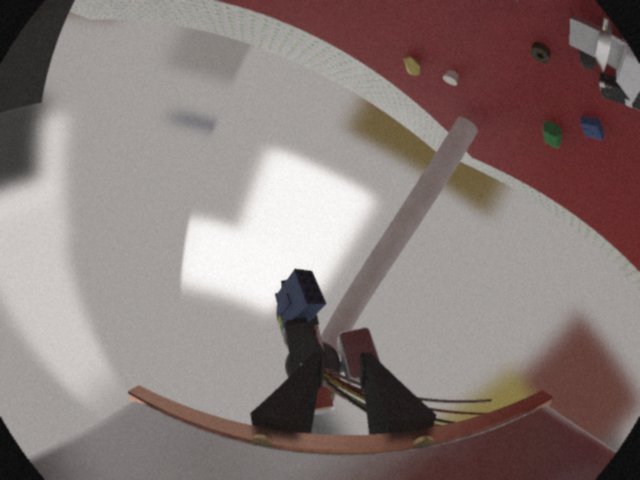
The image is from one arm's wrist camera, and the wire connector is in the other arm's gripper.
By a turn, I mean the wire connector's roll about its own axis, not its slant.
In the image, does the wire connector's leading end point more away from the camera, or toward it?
toward
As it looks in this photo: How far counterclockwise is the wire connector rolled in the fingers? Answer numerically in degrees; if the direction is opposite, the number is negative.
12
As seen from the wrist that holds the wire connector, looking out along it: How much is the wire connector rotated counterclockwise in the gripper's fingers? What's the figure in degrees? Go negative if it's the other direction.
-12
